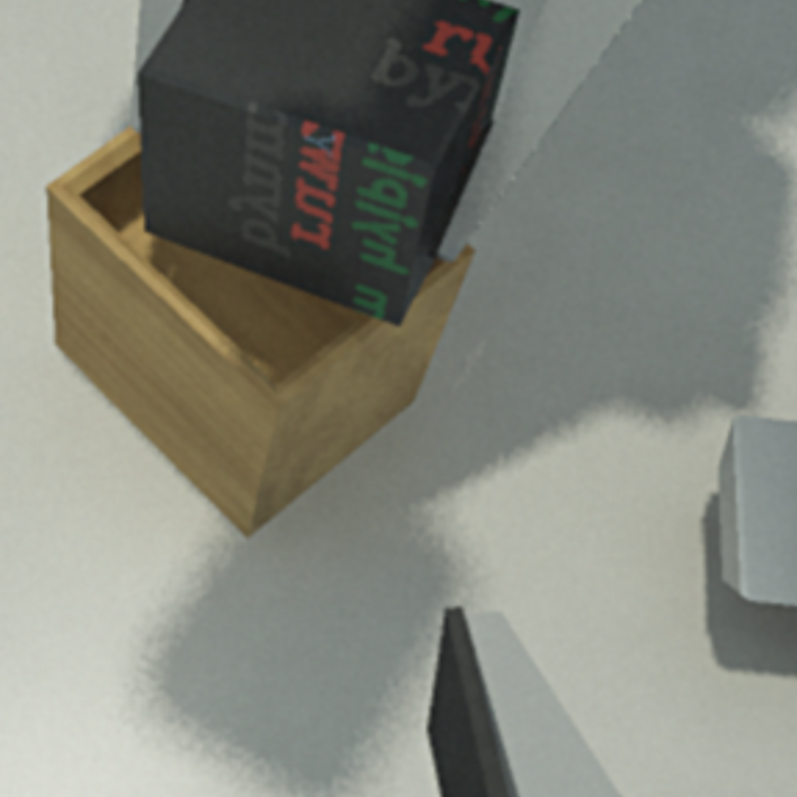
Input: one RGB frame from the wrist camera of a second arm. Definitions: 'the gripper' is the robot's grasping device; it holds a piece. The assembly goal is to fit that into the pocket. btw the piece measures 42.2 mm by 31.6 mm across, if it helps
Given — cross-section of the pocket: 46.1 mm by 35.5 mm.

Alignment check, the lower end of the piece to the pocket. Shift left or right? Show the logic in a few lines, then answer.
Leading end at (311, 207), pocket at (258, 217)
Gap along the axis ≈ 2.9 mm
Pushed straight in, it lands at (308, 218)
Its miss has a component of 49.3 px right
Scale that way ≈ 6.38 px/mm
Offset = 49.3 / 6.38 = 7.7 mm
Final answer: Left
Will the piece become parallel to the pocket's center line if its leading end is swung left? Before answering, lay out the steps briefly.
Leading end at (311, 207)
30 mm back along its center line: (327, 61)
If it were straight, that would be at (340, 72)
The difference has a component of 15.2 px left
At about 7.35 px/mm, that's 15.2 / 7.35 = 2.1 mm
Its top leans asin(2.1 / 30) = 4° that way, so its leading end points right
Final answer: Yes
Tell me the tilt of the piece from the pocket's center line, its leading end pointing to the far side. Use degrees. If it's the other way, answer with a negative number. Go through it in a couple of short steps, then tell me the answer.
Leading end at (311, 207)
30 mm back along its center line: (327, 61)
If it were straight, that would be at (340, 72)
The difference has a component of 9.9 px to the far side
At about 5.78 px/mm, that's 9.9 / 5.78 = 1.7 mm
Its top leans asin(1.7 / 30) = 3° that way, so its leading end points to the near side
Final answer: -3
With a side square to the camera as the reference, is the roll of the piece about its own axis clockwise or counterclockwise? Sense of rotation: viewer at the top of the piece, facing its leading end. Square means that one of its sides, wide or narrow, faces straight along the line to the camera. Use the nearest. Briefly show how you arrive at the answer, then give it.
Across its leading end, its midline runs from (193, 165) to (433, 251)
Square to the camera, that would run from (181, 197) to (443, 218)
So it's rolled about 19° clockwise
Final answer: Clockwise
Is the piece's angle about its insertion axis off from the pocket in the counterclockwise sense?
Yes.
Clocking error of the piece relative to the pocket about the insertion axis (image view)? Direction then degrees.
CCW 22 deg
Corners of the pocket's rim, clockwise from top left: (77, 187), (241, 71), (443, 248), (278, 378)
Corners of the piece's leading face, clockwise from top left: (233, 101), (469, 181), (396, 324), (151, 233)
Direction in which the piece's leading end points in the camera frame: [0.05, 0.44, 0.90]
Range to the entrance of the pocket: 23.7 cm
